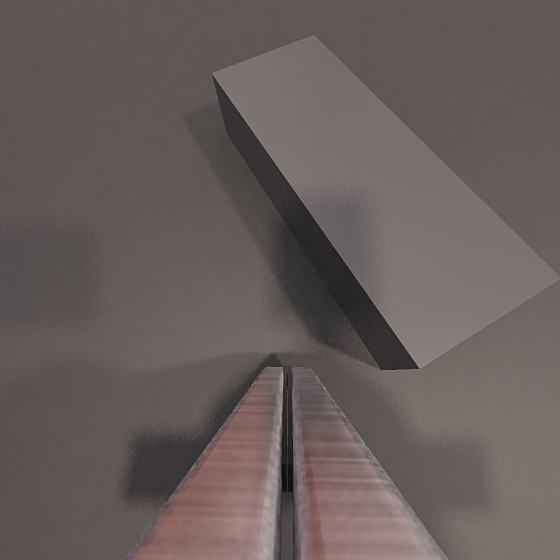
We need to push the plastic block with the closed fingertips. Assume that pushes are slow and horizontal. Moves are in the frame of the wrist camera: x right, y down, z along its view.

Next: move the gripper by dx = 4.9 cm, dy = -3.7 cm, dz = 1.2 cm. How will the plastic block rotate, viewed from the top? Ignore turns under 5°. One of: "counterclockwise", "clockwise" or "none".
counterclockwise

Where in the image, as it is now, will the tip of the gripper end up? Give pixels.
(413, 269)

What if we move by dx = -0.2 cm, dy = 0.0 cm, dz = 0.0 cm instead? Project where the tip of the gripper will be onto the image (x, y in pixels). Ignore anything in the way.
(280, 376)
